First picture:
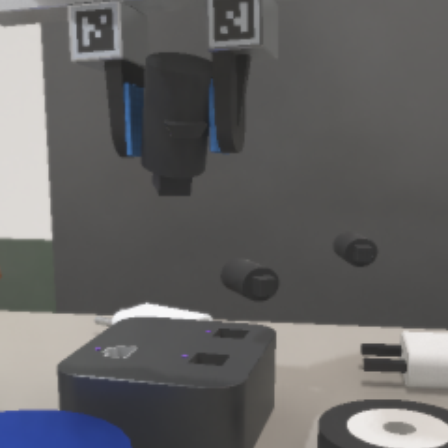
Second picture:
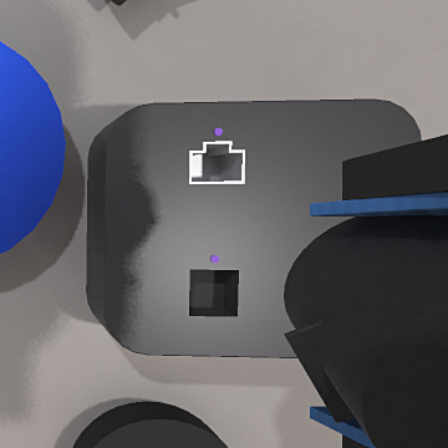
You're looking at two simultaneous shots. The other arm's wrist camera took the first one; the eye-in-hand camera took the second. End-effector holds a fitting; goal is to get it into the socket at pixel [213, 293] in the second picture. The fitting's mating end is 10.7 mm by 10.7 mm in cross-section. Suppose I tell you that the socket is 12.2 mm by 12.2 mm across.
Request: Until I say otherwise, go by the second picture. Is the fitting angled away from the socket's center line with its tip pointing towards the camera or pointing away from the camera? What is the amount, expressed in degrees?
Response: Away, 11 degrees
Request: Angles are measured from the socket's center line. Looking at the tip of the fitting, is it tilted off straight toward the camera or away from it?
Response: Away
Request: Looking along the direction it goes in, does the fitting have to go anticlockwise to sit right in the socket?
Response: No
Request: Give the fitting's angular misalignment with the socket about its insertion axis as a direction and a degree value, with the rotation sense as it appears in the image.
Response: anticlockwise 31 deg
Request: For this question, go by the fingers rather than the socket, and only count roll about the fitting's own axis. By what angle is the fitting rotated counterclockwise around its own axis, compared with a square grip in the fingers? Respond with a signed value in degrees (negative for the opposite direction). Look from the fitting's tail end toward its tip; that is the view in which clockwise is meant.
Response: 28
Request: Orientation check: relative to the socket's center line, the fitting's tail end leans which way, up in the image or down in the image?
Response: Down
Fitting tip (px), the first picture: (171, 190)
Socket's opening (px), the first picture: (209, 359)
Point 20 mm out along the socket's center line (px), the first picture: (209, 303)
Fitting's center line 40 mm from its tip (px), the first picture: (180, 66)
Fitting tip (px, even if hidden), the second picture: (359, 268)
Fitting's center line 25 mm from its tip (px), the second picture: (437, 327)
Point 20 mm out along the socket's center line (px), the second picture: (248, 307)
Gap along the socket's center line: 0.058 m
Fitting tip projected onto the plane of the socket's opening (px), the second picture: (215, 242)
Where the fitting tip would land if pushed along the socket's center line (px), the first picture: (173, 355)
